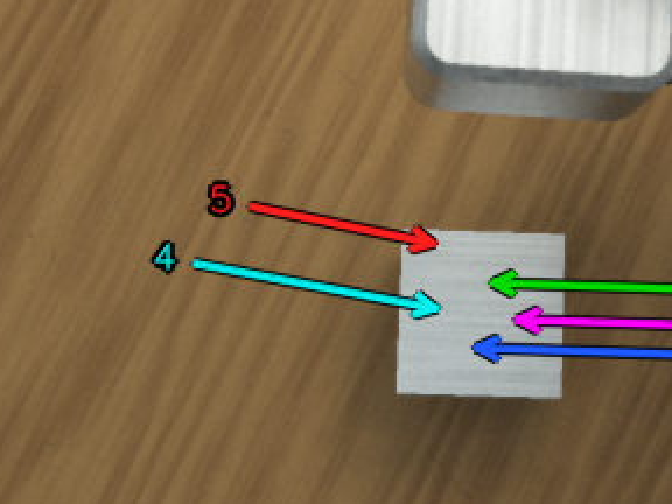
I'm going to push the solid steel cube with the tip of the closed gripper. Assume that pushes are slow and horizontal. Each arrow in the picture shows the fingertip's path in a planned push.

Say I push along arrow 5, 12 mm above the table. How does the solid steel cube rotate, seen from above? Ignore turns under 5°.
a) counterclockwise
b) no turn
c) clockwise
c
